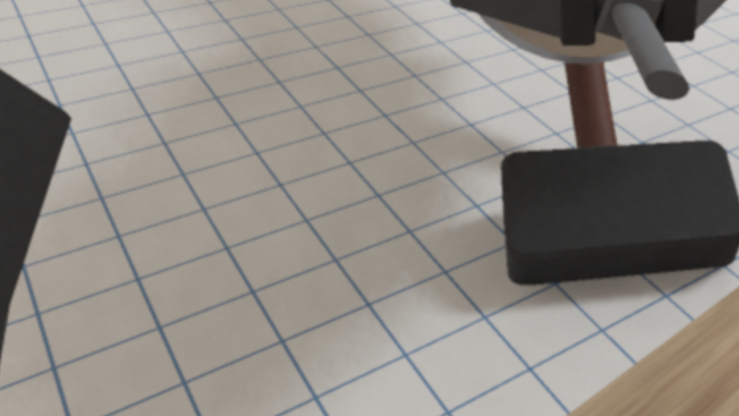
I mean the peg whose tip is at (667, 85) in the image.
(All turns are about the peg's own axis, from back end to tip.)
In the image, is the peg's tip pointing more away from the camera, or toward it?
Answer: Toward

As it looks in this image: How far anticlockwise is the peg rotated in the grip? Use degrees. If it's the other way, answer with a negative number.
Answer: -21

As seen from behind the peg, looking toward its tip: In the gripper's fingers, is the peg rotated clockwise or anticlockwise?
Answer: Anticlockwise
